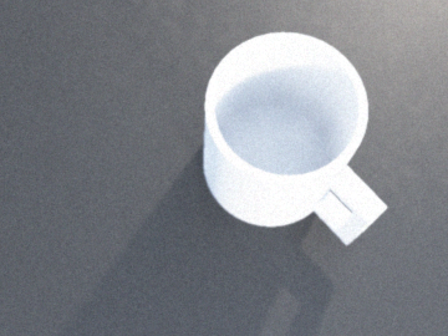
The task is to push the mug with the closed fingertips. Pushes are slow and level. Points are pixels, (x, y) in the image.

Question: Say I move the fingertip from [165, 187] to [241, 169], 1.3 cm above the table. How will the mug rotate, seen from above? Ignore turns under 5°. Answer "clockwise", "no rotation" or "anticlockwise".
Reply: no rotation
